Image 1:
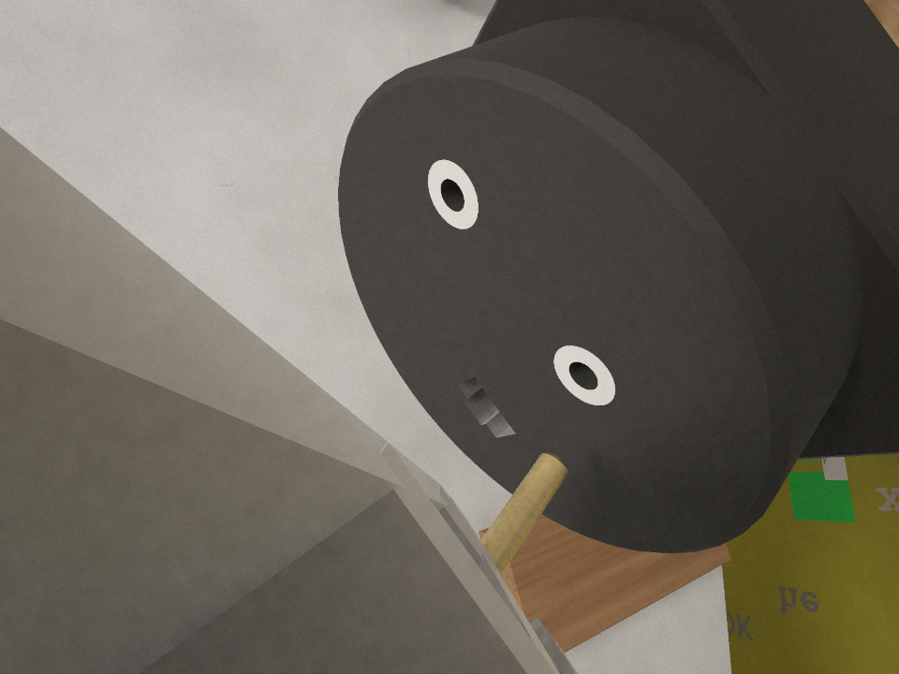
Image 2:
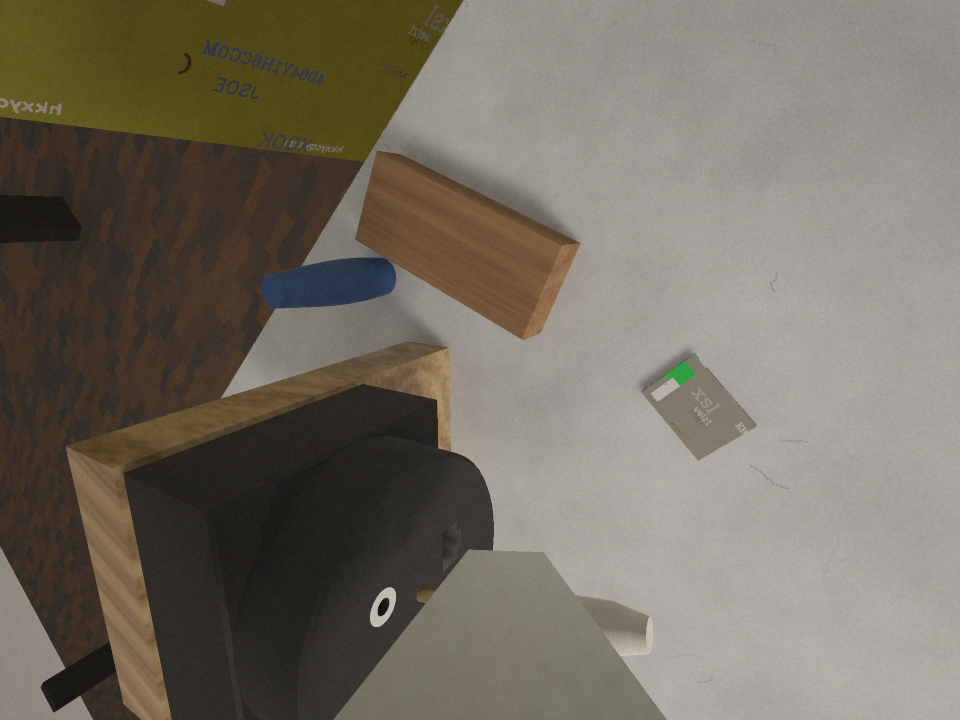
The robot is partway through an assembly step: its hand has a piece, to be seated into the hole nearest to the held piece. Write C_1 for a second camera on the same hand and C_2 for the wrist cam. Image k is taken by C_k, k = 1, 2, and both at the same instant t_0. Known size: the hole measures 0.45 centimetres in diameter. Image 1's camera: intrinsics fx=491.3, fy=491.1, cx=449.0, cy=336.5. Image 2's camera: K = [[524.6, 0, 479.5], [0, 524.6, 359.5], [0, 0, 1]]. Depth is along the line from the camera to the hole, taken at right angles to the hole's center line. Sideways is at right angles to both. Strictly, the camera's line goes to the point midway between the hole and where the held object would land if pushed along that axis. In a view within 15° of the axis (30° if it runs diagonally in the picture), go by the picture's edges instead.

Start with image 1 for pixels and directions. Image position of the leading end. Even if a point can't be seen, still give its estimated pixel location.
(556, 460)
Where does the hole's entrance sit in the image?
(583, 375)
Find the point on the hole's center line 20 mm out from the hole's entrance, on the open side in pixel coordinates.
(478, 475)
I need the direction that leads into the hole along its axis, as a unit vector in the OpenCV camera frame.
[0.71, -0.52, 0.47]
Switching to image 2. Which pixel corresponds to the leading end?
(419, 592)
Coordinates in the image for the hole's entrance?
(383, 606)
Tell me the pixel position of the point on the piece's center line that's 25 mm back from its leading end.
(515, 610)
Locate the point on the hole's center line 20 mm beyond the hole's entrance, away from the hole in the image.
(451, 640)
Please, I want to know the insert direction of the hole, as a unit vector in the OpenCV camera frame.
[-0.85, -0.14, 0.50]
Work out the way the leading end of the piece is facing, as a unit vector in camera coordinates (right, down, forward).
[-0.87, 0.06, 0.48]
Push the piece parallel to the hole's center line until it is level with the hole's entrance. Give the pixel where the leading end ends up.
(389, 578)
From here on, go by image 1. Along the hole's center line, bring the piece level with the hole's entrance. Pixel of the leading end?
(598, 417)
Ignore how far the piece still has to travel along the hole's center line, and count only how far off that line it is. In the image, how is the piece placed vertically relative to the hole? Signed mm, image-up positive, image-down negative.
-5.1 mm
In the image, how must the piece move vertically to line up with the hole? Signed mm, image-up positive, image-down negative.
+5.1 mm
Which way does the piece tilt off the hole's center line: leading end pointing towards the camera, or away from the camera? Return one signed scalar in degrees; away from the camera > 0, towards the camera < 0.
-7.4
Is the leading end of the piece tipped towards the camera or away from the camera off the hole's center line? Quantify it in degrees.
7.4° towards
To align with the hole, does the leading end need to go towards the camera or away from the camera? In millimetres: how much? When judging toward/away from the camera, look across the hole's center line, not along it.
4.5 mm towards
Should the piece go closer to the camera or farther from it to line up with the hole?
Closer
